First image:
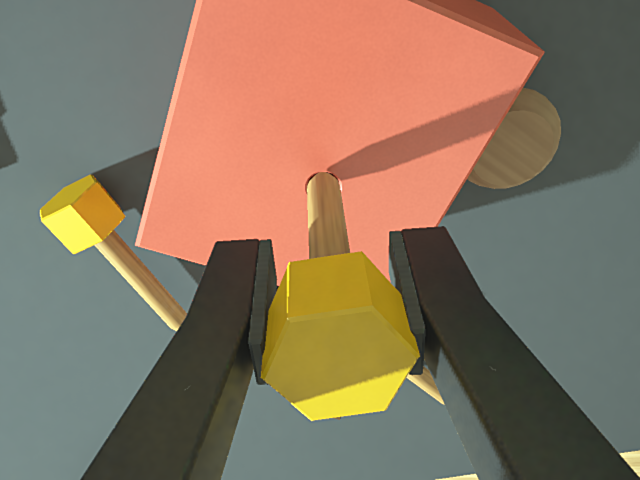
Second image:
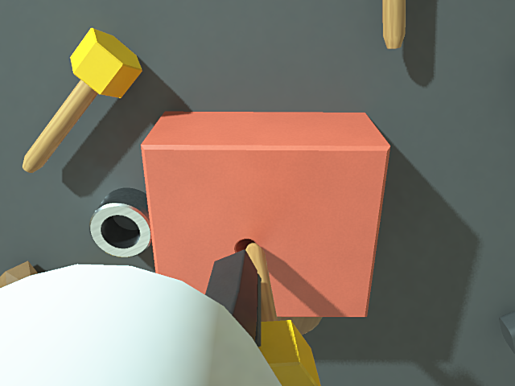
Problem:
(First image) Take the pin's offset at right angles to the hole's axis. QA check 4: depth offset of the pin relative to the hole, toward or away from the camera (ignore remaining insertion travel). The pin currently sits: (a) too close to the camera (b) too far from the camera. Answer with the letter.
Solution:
a
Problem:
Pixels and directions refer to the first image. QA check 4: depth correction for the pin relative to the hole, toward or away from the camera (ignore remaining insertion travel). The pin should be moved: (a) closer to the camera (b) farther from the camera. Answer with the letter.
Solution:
b
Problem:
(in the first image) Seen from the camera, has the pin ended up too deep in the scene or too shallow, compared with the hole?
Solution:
Too shallow
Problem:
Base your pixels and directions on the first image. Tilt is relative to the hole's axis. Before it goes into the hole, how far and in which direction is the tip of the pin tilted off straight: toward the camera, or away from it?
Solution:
5.5° away from the camera
